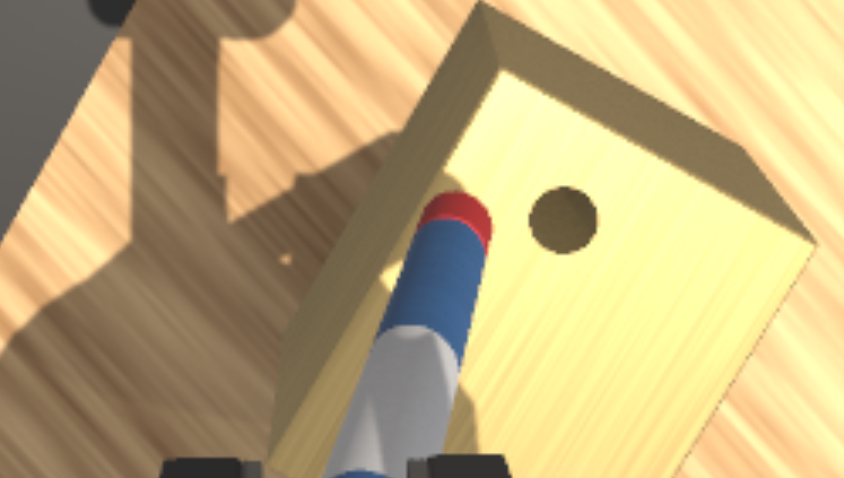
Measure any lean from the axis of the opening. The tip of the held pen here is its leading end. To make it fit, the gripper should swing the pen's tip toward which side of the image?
Left

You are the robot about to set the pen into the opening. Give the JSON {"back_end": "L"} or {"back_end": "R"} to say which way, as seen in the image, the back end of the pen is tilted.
{"back_end": "L"}

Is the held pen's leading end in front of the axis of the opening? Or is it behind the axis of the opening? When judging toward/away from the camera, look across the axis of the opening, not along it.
In front

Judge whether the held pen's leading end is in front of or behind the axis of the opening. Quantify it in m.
0.010 m in front

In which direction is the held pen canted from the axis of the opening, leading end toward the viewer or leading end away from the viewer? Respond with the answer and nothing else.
Away

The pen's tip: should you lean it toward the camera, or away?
toward

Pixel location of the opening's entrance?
(563, 220)

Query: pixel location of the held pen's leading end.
(457, 223)

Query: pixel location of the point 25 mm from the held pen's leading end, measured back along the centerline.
(436, 292)

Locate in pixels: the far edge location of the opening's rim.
(572, 253)

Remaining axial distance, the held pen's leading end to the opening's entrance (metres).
0.017 m

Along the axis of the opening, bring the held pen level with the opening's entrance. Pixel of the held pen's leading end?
(450, 181)
